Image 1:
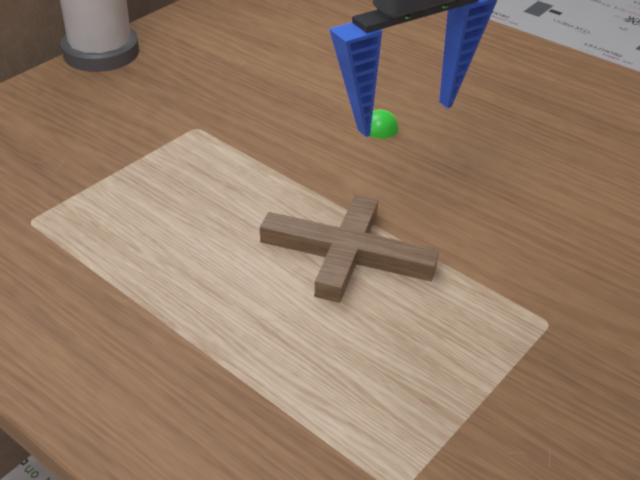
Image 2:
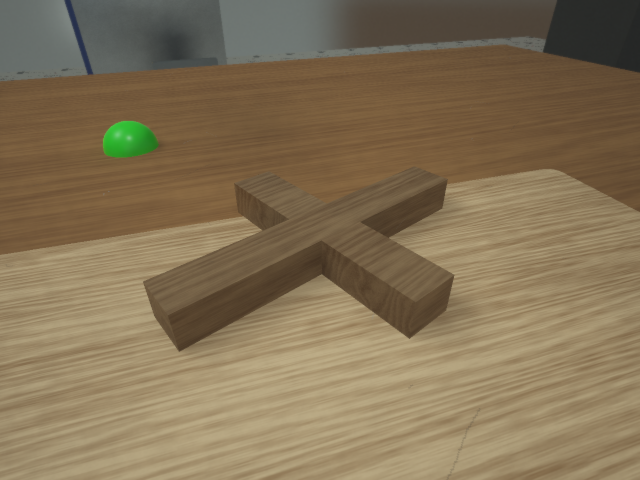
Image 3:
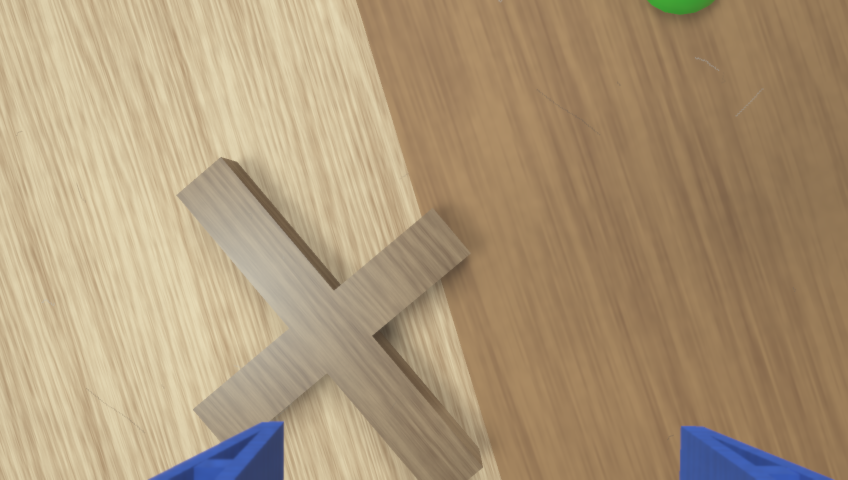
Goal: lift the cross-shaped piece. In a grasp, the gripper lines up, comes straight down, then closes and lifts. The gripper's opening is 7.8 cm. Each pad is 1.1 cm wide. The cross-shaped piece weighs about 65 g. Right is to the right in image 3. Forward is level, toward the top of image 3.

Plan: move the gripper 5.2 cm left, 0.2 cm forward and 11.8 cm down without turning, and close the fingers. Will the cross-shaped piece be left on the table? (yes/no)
no

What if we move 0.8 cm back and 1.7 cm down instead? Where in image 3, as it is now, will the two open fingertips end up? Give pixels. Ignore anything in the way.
(304, 455) and (647, 459)
